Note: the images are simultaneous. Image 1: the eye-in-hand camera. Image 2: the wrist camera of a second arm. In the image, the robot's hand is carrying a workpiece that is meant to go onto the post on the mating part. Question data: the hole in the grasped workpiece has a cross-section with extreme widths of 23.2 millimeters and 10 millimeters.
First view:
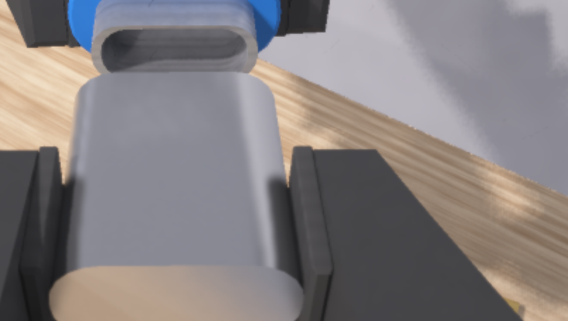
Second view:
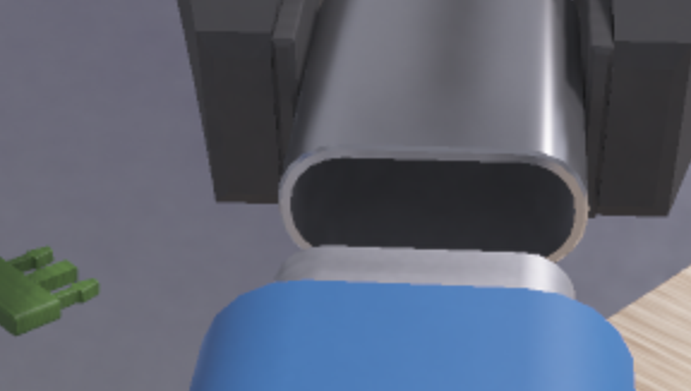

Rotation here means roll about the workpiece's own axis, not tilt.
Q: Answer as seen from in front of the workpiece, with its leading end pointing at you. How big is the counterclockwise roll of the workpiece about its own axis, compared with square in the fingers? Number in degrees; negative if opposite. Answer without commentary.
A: 0
